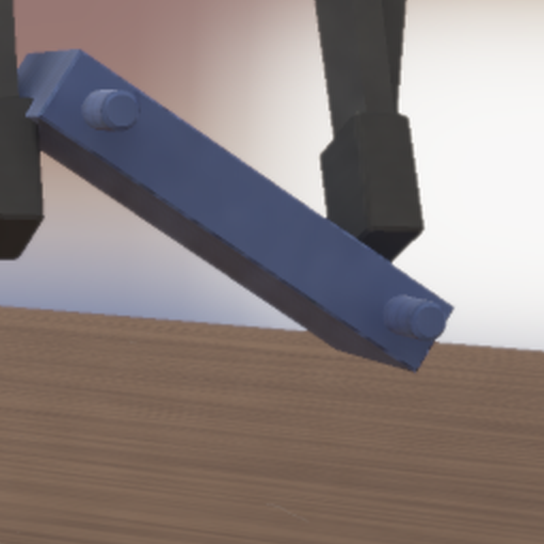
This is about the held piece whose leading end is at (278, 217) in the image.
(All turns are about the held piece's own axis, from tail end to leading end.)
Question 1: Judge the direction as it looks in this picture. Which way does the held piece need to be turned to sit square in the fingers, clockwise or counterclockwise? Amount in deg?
Counterclockwise, 31 deg

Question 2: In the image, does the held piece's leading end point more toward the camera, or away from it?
Toward

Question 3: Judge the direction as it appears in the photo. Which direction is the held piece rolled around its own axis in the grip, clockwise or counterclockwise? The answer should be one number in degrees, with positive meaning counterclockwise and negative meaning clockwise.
-31

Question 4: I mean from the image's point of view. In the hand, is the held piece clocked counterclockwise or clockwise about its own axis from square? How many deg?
Clockwise, 31 deg

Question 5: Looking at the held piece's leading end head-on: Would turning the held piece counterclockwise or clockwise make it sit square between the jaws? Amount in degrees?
Counterclockwise, 31 deg
